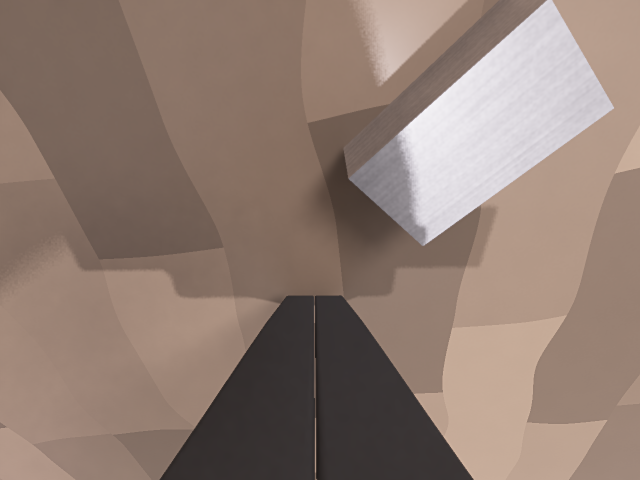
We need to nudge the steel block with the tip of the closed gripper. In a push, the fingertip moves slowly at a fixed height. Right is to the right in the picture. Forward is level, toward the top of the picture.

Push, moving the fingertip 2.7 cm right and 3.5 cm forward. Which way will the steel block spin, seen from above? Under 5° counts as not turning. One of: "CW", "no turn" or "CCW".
CCW

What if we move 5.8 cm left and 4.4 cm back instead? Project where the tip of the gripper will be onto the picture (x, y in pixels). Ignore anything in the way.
(146, 400)
